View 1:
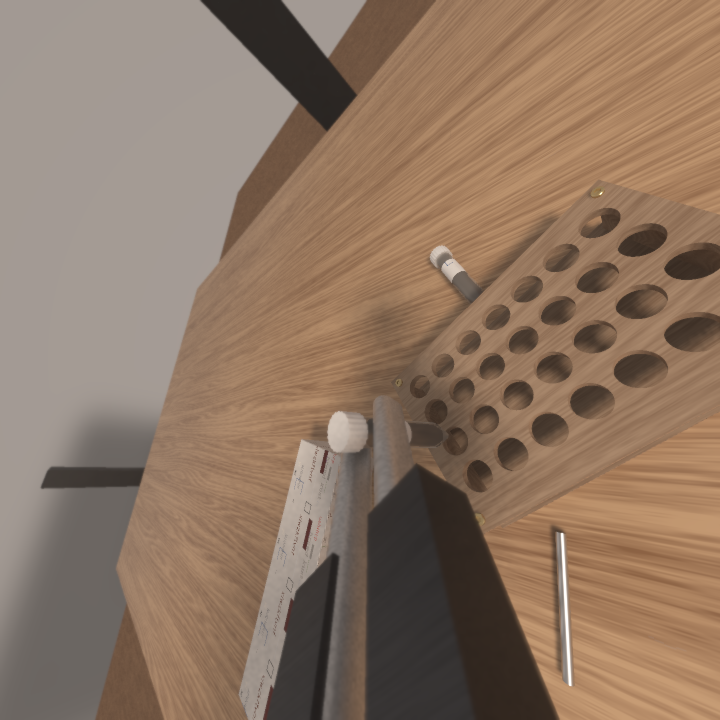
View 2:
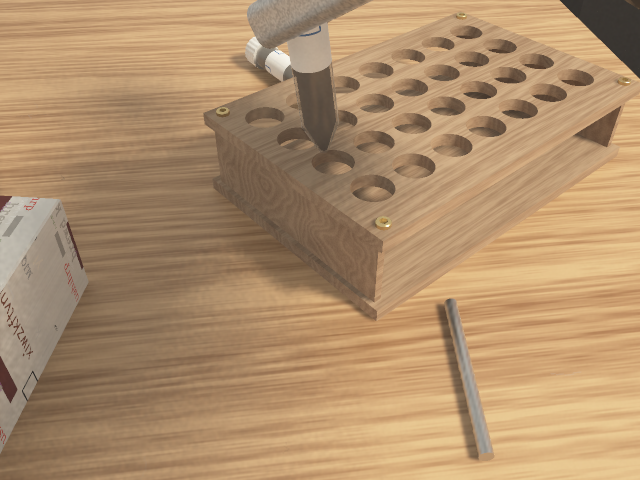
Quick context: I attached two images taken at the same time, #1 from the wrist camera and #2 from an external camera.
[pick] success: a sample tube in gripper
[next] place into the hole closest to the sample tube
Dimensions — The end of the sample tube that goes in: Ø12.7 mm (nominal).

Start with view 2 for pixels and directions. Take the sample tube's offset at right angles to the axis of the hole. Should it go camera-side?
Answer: Yes.
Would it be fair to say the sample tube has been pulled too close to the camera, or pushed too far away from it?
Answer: pushed
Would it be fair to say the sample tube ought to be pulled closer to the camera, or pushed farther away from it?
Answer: pulled
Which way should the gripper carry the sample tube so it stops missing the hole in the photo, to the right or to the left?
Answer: It should carry it to the right.
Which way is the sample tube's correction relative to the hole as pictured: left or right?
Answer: Right
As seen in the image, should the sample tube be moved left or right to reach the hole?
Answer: Right
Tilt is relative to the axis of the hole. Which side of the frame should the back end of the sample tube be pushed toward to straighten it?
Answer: Right
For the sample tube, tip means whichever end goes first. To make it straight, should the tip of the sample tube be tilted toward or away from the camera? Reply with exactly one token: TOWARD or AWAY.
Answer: TOWARD
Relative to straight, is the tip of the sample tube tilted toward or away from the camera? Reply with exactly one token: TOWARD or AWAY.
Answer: AWAY
